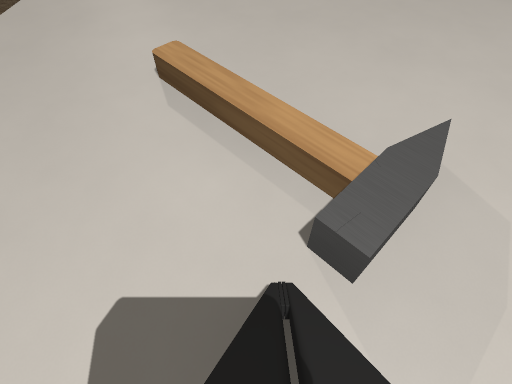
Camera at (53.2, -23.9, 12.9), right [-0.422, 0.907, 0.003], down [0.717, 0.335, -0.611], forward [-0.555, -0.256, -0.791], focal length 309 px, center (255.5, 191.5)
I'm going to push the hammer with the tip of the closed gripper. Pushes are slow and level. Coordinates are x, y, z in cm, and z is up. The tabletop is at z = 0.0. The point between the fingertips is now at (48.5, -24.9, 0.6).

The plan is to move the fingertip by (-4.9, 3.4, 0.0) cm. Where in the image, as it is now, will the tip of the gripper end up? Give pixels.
(388, 224)

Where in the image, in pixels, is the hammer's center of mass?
(366, 185)

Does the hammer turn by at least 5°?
Yes
